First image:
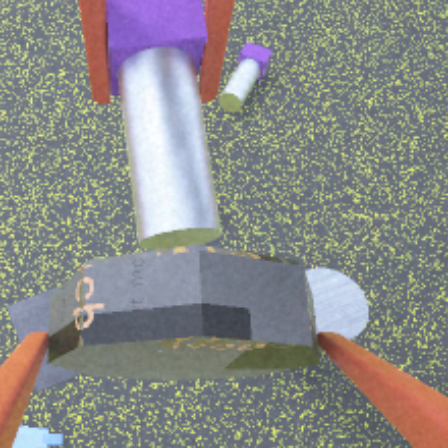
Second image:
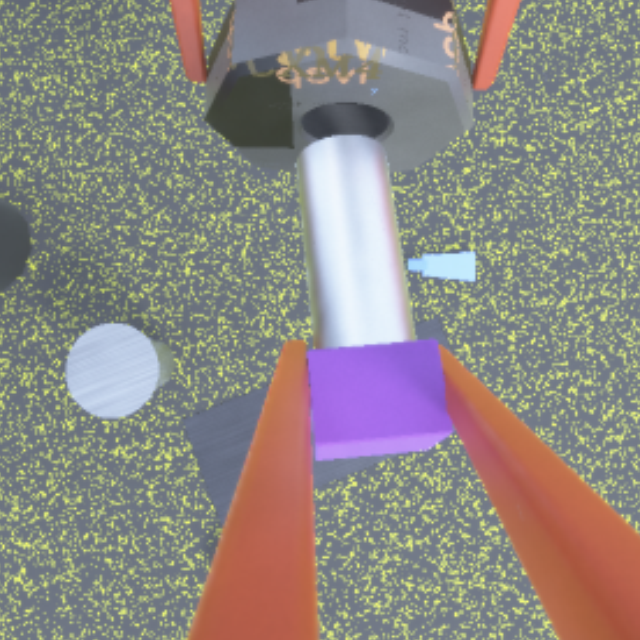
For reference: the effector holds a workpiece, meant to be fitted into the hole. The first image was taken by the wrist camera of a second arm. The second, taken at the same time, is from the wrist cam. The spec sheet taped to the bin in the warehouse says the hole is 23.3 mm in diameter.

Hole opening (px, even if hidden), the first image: [175, 287]
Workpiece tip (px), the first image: [180, 239]
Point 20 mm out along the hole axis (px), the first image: [173, 220]
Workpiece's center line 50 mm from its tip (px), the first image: [156, 74]
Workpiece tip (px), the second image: [341, 161]
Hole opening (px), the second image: [345, 127]
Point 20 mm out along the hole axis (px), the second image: [344, 198]
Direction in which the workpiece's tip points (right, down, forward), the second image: [-0.09, -0.92, 0.38]
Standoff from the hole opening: 12.1 mm
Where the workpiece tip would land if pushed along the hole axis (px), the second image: [341, 118]
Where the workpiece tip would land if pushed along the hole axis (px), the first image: [181, 281]
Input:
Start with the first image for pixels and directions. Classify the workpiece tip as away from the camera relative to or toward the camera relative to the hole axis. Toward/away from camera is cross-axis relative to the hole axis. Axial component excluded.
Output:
Toward
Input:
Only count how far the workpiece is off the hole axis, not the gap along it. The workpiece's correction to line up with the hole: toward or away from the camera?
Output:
Away
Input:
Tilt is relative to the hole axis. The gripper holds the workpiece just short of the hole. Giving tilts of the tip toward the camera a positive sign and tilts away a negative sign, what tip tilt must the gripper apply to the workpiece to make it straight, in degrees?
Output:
+8°
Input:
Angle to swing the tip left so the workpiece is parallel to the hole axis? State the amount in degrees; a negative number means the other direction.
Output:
6
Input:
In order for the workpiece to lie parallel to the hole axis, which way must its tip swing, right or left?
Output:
Left
